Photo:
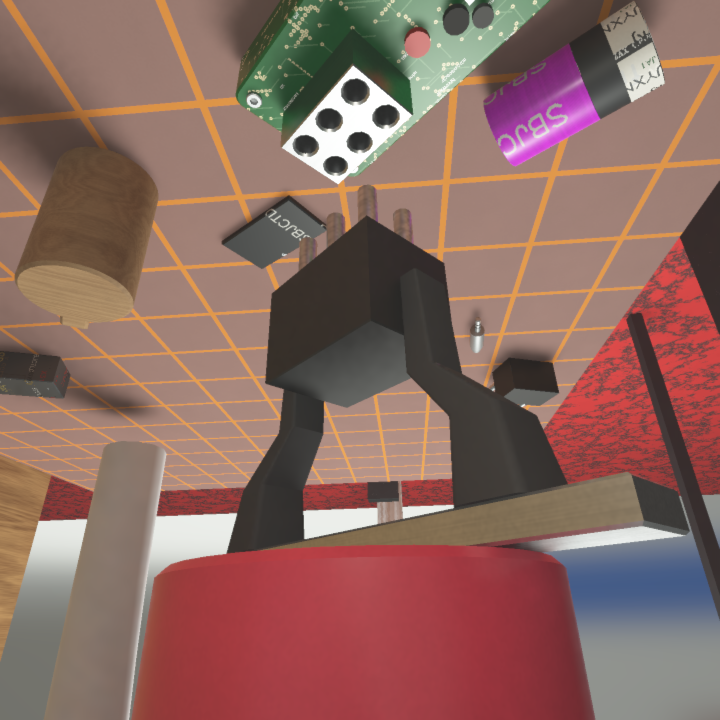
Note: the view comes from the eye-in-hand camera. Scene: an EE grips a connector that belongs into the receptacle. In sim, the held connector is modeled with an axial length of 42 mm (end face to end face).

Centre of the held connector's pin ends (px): (353, 229)
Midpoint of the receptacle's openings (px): (344, 132)
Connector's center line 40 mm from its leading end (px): (356, 364)
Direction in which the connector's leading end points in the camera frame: [-0.03, -0.89, 0.46]
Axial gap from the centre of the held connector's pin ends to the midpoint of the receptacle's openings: 41.2 mm
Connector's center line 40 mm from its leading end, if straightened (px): (355, 364)
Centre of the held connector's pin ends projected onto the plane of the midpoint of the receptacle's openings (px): (352, 125)
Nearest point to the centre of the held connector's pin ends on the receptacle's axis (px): (345, 235)
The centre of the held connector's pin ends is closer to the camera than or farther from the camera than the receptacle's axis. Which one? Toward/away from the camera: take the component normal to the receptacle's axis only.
Closer
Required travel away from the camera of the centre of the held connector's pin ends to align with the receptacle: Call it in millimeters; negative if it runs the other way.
+2.3
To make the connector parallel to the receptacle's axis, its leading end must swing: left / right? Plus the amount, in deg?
0 degrees
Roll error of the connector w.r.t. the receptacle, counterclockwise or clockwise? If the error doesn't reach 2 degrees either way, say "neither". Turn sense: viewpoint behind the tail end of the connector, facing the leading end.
neither
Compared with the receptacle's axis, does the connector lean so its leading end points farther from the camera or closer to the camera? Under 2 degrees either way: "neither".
neither
